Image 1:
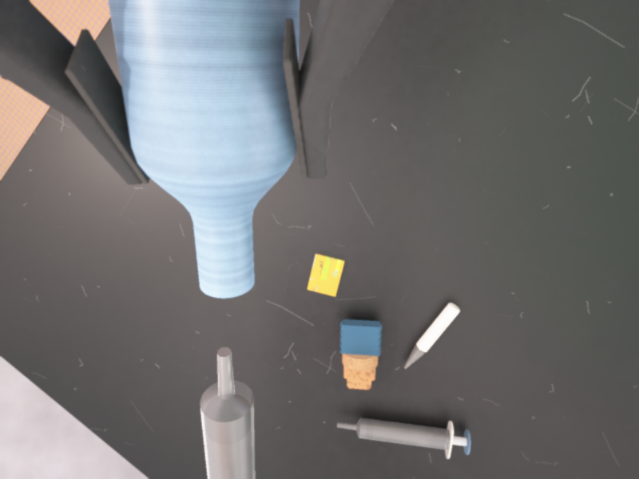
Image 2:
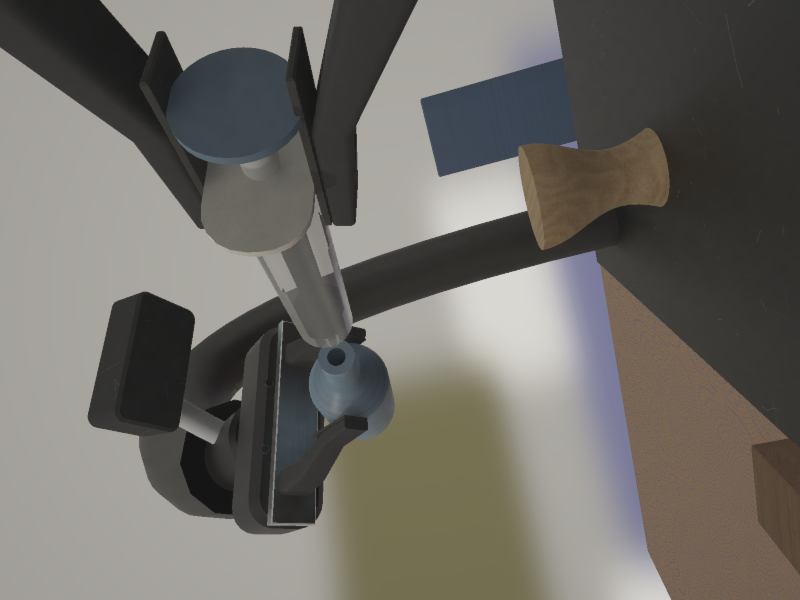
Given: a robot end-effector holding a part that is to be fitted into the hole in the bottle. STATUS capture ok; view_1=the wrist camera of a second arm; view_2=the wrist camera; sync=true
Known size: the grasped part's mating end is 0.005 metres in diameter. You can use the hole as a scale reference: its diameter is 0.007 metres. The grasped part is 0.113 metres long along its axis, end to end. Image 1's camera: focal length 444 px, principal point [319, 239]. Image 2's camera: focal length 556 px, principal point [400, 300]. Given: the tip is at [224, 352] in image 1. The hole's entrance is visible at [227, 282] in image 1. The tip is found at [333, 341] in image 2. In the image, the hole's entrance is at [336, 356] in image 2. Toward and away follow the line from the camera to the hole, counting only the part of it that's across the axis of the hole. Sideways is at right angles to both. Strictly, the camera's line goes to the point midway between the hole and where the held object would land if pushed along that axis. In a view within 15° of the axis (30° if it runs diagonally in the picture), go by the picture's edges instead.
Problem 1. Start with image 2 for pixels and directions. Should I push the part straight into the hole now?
Not yet. Swing the part's tail end 2° to the far side, pivoting on its tip. Move the part 1 mm left and 4 mm to the far side. Then slide it straight in.
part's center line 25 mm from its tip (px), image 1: [227, 410]
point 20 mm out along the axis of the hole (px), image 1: [231, 343]
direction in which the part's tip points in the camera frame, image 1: [0.06, -0.87, -0.49]
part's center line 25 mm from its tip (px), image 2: [322, 315]
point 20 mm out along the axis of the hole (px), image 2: [327, 339]
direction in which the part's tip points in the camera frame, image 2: [0.01, 0.37, 0.93]
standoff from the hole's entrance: 26 mm
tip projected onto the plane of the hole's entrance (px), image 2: [344, 364]
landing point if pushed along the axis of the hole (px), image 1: [218, 276]
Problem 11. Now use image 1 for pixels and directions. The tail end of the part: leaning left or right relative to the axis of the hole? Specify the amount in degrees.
1° left
